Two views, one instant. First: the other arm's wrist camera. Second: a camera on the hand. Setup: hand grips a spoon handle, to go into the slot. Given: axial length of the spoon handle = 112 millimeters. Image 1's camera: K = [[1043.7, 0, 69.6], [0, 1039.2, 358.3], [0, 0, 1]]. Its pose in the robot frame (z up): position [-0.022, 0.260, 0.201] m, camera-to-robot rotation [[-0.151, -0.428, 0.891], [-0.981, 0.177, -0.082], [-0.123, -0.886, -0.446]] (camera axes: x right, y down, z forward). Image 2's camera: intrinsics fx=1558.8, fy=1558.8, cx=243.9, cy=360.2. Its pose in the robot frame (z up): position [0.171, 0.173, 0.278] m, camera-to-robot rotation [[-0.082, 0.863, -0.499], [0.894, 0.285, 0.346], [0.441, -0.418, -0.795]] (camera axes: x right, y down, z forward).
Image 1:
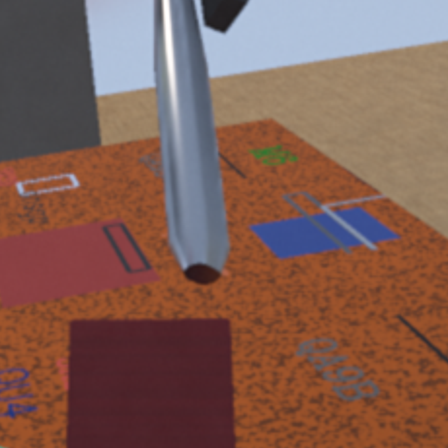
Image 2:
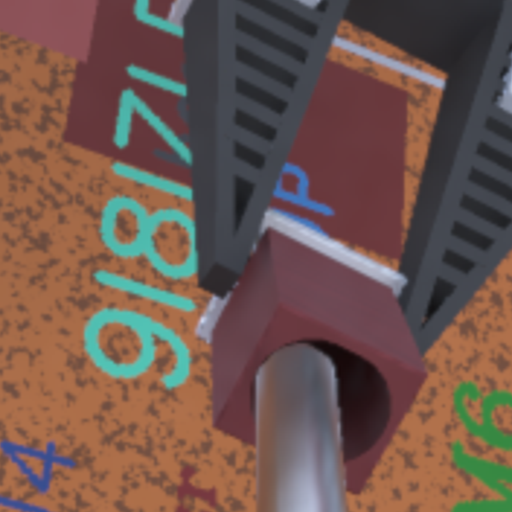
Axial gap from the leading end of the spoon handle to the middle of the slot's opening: 7.1 mm
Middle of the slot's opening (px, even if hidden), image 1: [149, 345]
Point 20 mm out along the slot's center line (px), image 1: [149, 203]
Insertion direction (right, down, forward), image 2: [-0.02, -0.31, 0.95]
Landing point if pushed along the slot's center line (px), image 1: [203, 328]
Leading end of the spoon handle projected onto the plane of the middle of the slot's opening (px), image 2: [290, 339]

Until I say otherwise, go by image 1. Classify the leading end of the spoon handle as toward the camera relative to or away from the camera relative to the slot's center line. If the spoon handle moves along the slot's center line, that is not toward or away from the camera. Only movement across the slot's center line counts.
Toward
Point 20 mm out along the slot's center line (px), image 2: [335, 472]

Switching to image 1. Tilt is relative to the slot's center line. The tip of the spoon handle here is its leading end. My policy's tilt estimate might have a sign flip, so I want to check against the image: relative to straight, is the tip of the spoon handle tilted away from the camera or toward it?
The tip is tilted toward the camera.

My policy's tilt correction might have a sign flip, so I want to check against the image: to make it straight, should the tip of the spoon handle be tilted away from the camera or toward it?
The tip should be tilted away from the camera.
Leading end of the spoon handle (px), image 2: [294, 359]

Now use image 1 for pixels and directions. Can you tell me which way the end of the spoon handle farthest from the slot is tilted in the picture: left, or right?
Left

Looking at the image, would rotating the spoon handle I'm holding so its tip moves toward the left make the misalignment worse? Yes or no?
No
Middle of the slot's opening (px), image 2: [320, 402]
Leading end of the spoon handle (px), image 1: [202, 274]

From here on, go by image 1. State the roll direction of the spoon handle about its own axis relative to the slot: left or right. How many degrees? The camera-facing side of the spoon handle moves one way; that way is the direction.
44 degrees right
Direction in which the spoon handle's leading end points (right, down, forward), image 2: [0.01, -0.46, 0.89]
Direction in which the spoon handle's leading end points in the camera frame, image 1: [0.01, 0.84, -0.54]
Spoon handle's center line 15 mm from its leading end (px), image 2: [298, 433]

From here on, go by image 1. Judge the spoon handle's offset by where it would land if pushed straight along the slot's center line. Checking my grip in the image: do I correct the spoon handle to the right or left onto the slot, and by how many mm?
Left, 6.3 mm

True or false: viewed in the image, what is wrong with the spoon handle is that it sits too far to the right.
True

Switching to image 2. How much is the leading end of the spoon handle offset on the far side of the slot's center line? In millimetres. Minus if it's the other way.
-7.7

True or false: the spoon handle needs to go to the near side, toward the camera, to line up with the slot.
False

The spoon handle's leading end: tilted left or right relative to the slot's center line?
Right

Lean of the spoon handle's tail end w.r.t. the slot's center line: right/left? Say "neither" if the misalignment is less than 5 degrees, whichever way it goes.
neither
